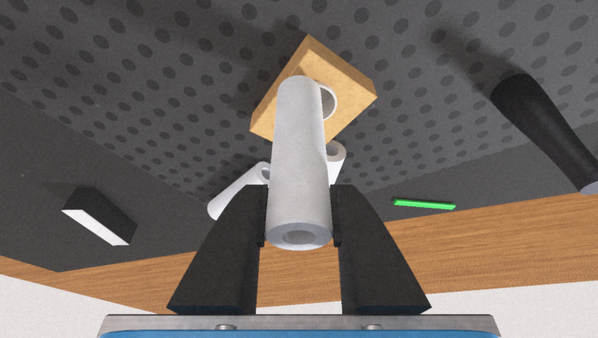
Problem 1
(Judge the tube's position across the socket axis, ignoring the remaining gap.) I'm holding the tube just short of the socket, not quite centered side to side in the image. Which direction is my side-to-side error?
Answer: Leftward.
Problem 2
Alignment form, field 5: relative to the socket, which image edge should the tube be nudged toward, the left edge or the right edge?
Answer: Right edge
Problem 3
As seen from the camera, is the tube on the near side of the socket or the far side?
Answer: near
